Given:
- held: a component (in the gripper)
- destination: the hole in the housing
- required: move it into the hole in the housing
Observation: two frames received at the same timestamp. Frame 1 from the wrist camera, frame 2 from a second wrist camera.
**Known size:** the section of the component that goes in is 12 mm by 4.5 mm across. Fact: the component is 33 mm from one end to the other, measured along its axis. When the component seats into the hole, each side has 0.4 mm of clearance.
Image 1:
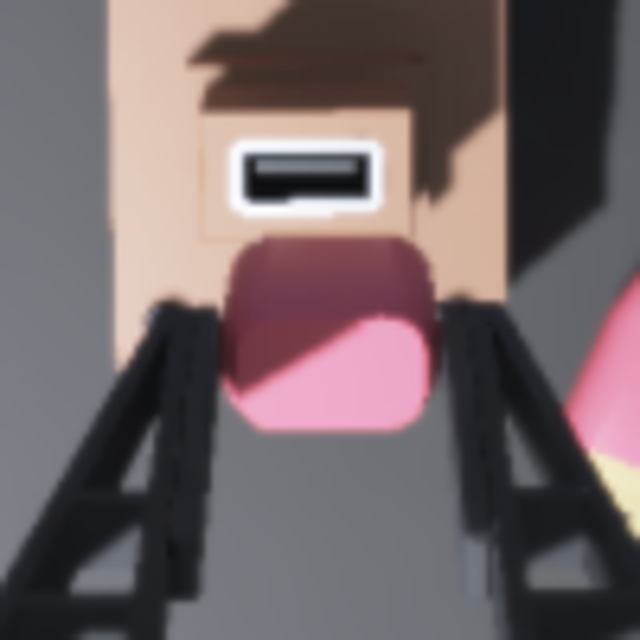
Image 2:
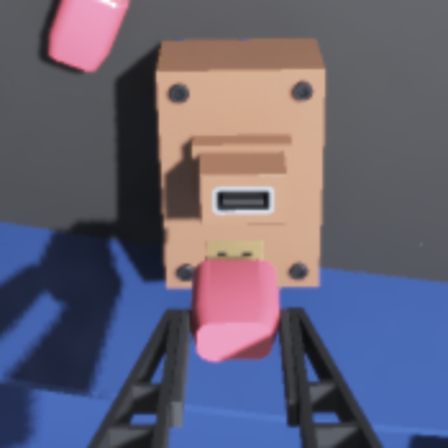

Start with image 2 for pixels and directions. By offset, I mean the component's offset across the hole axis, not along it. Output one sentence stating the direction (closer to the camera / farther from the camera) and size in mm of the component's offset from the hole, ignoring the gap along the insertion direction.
The component is 1.5 mm closer to the camera.
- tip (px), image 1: (330, 257)
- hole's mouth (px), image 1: (306, 176)
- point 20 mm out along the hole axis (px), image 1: (304, 227)
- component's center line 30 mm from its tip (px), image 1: (330, 361)
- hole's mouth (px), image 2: (243, 200)
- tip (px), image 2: (234, 249)
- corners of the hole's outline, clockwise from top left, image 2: (216, 191), (270, 190), (270, 209), (216, 210)
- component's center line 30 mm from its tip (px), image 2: (234, 331)
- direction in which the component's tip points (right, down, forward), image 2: [0.07, -0.38, 0.92]
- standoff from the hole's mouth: 25.1 mm
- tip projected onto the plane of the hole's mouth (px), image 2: (233, 195)
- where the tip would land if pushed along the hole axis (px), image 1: (329, 191)
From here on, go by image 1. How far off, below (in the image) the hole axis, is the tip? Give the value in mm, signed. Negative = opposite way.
1.5
